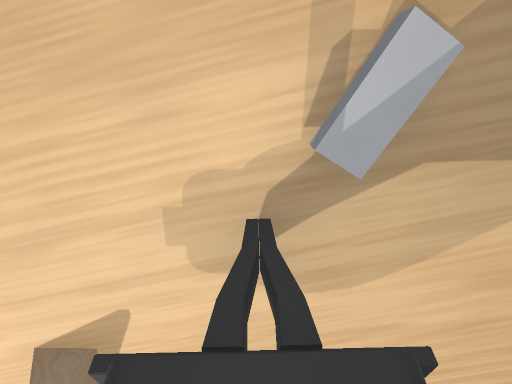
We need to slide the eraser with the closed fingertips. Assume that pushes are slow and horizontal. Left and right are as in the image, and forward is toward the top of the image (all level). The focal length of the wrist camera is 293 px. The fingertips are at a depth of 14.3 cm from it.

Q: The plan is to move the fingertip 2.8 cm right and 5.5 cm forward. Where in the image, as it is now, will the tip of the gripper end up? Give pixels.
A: [325, 116]

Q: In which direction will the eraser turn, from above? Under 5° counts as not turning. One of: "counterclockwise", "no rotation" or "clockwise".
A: clockwise

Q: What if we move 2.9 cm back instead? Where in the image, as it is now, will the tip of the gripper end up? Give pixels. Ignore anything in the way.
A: [258, 281]
